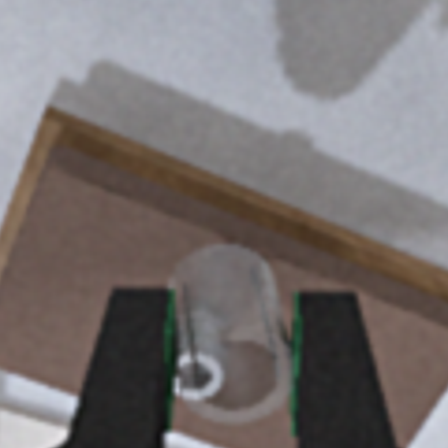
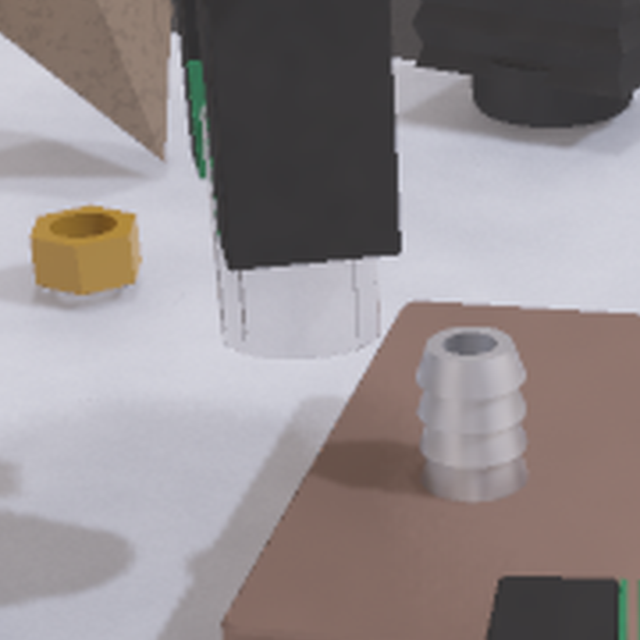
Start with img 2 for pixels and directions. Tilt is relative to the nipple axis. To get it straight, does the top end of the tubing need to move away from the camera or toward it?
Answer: Toward
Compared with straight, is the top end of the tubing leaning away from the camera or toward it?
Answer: Away
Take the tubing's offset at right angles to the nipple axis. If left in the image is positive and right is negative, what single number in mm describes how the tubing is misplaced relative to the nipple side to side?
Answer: +20.0 mm
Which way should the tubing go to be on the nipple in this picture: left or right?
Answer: right
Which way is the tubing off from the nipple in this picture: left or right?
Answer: left
